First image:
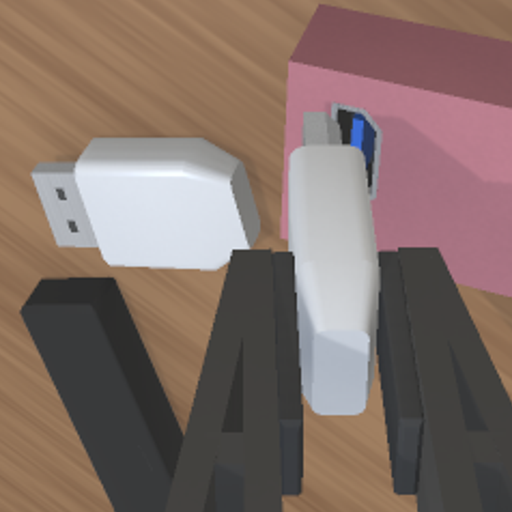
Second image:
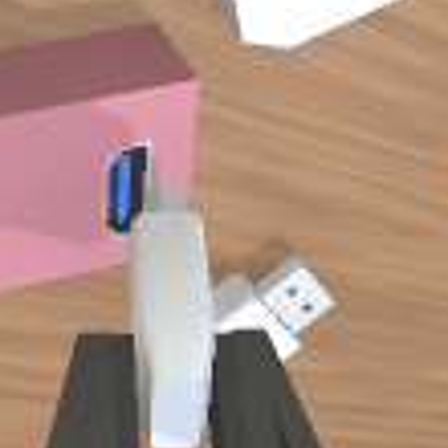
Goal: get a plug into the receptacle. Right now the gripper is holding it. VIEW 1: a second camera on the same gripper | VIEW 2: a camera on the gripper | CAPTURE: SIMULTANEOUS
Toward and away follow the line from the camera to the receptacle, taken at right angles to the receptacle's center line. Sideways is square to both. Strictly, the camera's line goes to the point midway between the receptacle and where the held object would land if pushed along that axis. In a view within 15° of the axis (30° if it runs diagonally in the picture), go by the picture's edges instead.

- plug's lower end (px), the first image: (320,155)
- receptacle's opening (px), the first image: (353,159)
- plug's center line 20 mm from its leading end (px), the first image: (331,276)
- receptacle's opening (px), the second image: (126,192)
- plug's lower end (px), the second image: (160,223)
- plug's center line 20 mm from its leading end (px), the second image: (169,330)
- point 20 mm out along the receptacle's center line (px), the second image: (186,295)
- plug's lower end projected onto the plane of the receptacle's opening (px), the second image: (148,203)
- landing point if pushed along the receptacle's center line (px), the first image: (329,135)
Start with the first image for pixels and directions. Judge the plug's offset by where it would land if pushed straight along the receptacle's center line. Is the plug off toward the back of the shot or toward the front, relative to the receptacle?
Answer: Toward the front
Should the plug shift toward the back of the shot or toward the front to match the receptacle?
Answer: Toward the back
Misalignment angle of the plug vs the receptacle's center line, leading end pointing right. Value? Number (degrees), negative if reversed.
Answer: -19.1
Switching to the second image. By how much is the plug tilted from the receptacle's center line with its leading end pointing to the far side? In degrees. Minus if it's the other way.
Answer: 10.2
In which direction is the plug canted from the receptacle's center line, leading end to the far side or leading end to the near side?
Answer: far side
